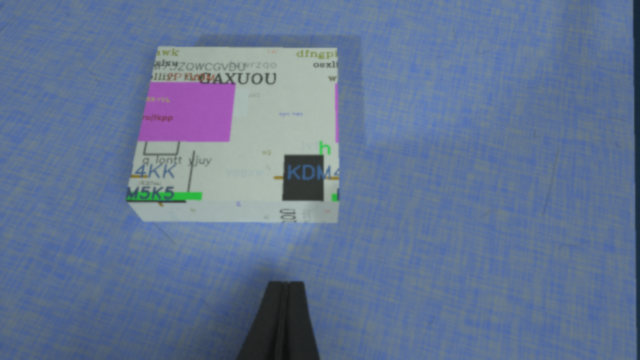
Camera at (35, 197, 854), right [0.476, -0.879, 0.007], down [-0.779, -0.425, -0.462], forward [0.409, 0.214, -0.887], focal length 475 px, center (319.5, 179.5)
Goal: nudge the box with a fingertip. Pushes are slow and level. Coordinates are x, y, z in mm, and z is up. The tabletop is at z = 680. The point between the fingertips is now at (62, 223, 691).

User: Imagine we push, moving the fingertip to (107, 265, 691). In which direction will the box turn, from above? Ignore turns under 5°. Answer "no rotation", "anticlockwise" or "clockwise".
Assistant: no rotation

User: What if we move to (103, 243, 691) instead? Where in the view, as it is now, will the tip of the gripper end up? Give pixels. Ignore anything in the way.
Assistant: (296, 187)
